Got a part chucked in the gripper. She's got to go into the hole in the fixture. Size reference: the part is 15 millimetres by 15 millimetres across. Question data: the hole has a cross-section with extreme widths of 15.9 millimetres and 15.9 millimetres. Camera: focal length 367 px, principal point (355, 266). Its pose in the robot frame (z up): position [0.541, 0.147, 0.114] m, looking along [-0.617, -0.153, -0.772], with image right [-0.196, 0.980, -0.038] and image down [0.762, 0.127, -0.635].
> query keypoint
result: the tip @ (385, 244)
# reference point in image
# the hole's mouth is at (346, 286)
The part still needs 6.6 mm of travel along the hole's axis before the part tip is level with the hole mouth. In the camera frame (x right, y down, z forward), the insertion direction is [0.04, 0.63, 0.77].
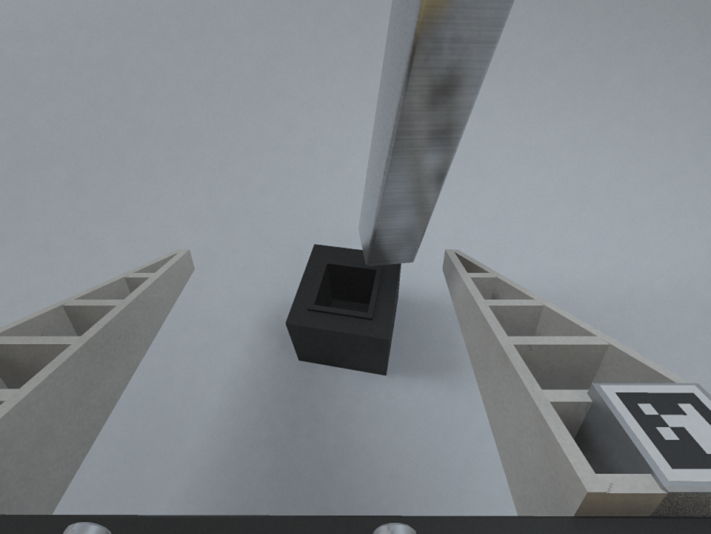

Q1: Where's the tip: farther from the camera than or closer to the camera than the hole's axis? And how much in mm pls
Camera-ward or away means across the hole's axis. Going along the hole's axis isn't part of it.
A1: Farther, 11 mm
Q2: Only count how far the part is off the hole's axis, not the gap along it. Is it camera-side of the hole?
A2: No.
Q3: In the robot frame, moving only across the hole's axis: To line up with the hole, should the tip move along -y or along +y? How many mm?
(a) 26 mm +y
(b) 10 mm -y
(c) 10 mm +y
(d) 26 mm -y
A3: b
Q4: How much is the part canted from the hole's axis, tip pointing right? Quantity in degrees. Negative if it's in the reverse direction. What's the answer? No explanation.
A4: -7
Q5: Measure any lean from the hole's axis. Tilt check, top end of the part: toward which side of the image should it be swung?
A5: Left
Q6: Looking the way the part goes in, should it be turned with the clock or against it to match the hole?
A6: With it
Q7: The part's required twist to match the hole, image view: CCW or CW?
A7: CW
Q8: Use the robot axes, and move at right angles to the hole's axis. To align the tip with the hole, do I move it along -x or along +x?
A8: +x
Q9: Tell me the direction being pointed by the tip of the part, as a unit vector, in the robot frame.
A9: [-0.06, -0.14, -0.99]
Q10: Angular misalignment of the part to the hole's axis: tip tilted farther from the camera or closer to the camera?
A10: Farther
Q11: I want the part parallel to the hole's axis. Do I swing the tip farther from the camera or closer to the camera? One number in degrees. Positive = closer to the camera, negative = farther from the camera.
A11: 5
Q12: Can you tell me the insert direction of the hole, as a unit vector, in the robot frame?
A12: [0.00, 0.00, -1.00]
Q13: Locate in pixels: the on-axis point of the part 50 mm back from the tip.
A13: (426, 86)
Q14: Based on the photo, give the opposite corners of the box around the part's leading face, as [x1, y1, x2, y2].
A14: [357, 223, 415, 266]
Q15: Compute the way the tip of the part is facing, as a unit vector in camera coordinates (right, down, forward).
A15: [-0.09, 0.56, 0.82]
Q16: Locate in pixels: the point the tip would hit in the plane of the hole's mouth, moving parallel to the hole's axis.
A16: (385, 258)
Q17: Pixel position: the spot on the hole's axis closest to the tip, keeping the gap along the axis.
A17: (345, 273)
